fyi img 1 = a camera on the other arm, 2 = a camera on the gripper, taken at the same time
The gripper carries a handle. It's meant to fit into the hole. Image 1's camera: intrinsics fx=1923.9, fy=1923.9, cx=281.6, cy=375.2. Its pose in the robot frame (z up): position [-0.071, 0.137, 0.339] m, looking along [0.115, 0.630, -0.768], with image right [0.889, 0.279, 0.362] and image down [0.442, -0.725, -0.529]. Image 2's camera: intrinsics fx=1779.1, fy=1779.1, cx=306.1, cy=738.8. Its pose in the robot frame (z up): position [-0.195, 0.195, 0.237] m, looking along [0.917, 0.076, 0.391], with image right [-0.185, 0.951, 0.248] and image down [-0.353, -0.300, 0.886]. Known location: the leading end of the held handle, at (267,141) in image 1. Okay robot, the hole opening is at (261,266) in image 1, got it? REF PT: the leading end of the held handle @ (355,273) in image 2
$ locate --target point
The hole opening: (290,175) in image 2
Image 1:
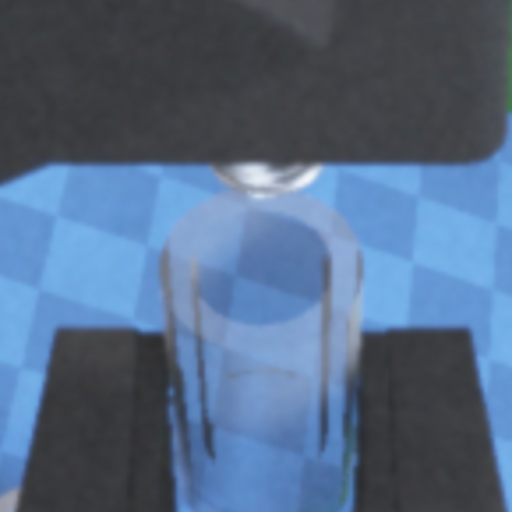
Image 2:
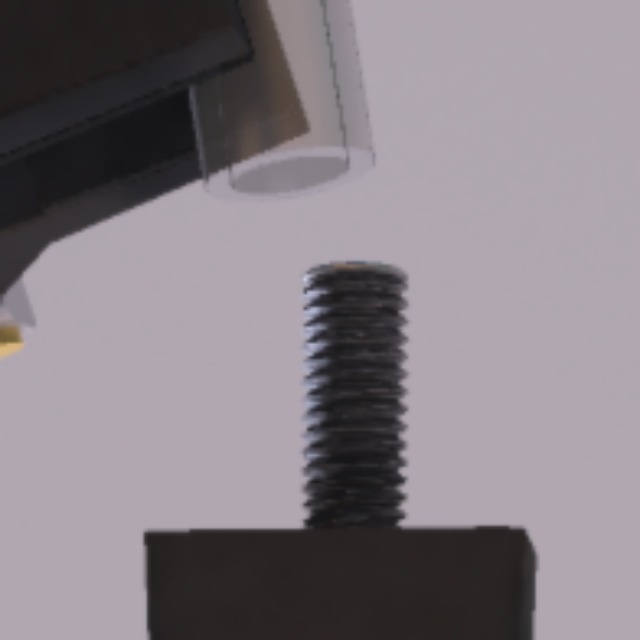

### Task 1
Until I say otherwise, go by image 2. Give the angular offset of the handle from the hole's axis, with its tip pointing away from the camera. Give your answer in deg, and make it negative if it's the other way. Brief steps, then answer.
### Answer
If it were straight, the handle would be seen about 78° from end-on
It's seen about 77° from end-on
Its rear end leans 78 - 77 = 1° closer to the camera, so its tip points farther from the camera
Answer: 1

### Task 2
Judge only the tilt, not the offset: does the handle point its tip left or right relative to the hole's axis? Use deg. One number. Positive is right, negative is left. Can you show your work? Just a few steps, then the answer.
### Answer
Tip at (355,273)
20 mm back along its center line: (354,548)
If it were straight, that would be at (398,545)
The difference has a component of 44.4 px left
At about 13.65 px/mm, that's 44.4 / 13.65 = 3.3 mm
Its rear end leans asin(3.3 / 20) = 9° that way, so its tip points right
Answer: 9

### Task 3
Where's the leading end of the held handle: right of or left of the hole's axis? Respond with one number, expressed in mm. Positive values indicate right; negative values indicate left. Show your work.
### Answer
Tip at (355,273), hole at (290,175)
Gap along the axis ≈ 7.8 mm
Pushed straight in, it lands at (338,167)
Its miss has a component of 48.5 px right
Scale that way ≈ 13.74 px/mm
Offset = 48.5 / 13.74 = 3.5 mm
Answer: 3.5
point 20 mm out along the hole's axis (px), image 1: (255,45)
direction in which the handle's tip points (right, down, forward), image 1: [0.05, 0.40, 0.92]
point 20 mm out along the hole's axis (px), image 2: (334,447)
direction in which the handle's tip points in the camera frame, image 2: [0.00, -1.00, -0.02]
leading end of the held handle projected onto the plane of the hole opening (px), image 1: (269,221)
